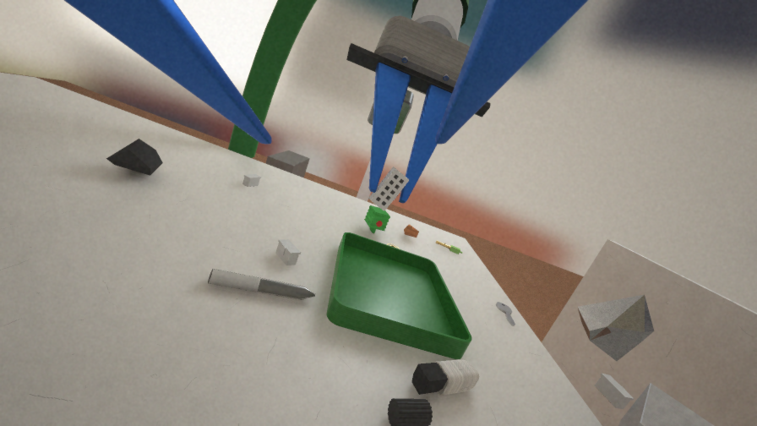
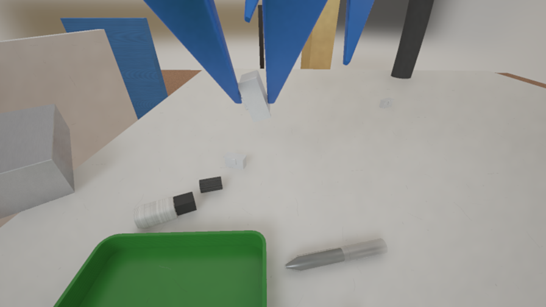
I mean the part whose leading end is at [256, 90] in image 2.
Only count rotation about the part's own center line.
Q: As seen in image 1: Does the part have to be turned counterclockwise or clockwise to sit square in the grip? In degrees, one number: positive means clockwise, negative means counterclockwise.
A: -18
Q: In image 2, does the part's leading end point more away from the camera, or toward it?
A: away
